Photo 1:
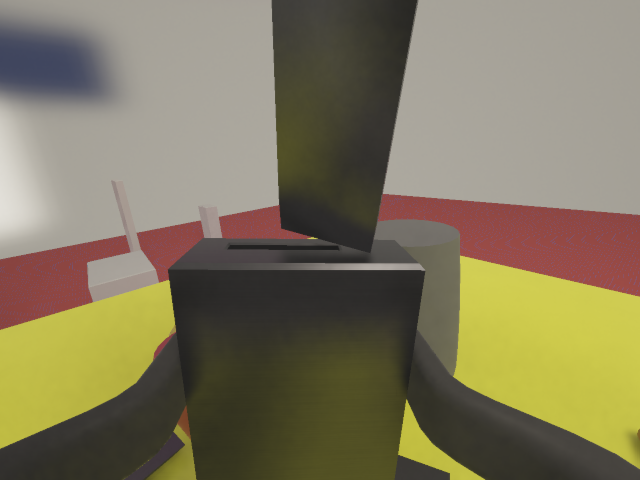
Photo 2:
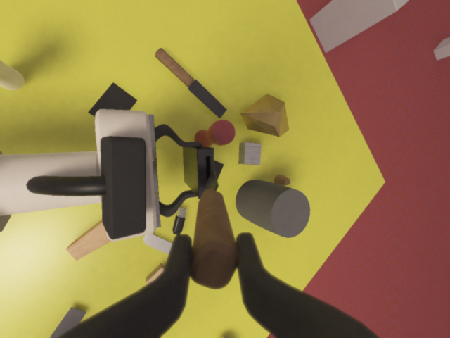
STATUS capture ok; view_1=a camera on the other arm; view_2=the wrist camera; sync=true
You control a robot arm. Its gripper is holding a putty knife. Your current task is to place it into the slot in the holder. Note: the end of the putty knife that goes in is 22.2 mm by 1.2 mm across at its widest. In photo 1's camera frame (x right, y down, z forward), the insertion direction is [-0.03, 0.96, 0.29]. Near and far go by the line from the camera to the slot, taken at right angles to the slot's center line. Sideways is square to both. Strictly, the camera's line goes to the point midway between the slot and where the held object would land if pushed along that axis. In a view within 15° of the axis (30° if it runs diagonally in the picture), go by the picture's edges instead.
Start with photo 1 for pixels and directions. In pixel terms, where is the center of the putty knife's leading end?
[324, 239]
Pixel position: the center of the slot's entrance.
[284, 246]
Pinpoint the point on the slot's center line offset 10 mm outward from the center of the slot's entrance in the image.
[284, 202]
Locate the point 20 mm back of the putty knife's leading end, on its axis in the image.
[329, 151]
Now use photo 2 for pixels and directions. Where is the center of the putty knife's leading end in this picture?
[209, 178]
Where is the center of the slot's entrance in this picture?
[208, 168]
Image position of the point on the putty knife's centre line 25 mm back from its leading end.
[209, 183]
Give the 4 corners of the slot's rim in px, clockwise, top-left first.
[206, 156], [209, 156], [210, 180], [206, 181]
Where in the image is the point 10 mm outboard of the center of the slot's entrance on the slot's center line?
[211, 170]
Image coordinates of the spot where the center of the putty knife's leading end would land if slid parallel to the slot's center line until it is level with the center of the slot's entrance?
[208, 177]
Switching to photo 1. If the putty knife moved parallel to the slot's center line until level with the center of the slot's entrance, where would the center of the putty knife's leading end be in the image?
[323, 246]
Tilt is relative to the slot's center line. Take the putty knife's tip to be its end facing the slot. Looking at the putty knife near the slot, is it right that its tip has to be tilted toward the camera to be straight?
Yes
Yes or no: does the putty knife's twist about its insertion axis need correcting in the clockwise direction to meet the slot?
No
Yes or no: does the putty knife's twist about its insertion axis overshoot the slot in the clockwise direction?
Yes
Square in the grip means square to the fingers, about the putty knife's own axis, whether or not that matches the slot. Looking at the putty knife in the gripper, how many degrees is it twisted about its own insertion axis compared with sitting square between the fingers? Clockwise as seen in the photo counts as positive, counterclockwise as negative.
25°
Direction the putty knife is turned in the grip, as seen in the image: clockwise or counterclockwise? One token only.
clockwise
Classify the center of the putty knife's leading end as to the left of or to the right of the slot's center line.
Right
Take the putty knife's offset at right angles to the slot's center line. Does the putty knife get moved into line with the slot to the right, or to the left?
left
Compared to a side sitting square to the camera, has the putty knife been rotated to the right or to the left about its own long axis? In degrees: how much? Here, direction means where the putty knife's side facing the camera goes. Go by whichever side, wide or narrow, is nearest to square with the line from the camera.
20° left
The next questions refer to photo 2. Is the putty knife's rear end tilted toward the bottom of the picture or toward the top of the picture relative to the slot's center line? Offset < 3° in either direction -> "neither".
Down
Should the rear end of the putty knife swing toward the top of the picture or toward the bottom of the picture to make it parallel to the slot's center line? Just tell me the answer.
Up
